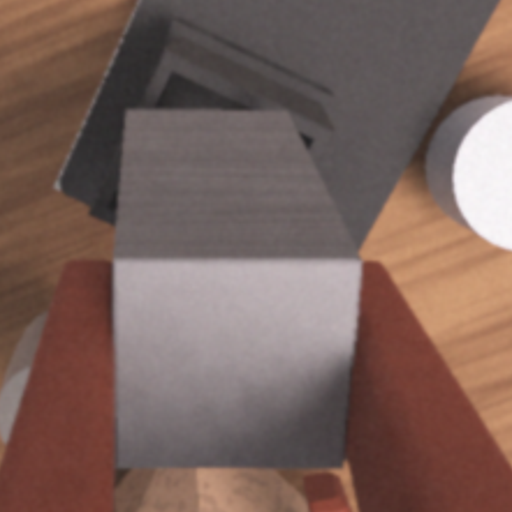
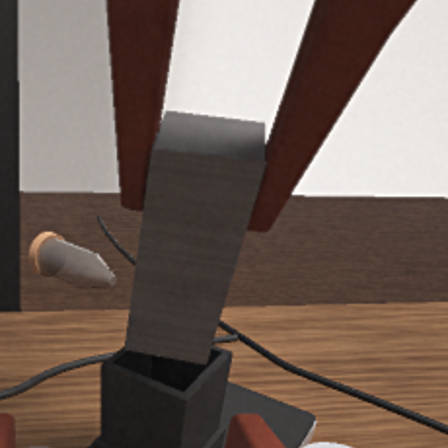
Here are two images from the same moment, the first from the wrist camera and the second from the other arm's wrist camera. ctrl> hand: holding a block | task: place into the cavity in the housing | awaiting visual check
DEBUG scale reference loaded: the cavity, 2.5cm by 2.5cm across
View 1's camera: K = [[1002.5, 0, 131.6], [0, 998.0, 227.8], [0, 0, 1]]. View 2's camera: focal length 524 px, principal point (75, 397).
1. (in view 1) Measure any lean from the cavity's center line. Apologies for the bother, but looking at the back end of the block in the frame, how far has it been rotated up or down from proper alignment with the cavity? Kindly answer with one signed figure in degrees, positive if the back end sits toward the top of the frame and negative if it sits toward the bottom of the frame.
-6°
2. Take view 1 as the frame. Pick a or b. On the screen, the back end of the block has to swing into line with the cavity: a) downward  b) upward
b
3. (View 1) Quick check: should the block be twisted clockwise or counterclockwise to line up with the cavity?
clockwise
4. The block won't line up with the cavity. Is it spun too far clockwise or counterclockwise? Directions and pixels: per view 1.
It's spun 25° too far counterclockwise.
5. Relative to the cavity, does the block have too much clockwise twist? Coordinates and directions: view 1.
No.
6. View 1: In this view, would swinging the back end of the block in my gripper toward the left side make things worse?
No
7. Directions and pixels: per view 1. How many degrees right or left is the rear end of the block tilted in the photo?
5° right.
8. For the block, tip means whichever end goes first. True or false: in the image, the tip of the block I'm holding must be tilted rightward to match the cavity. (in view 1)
True
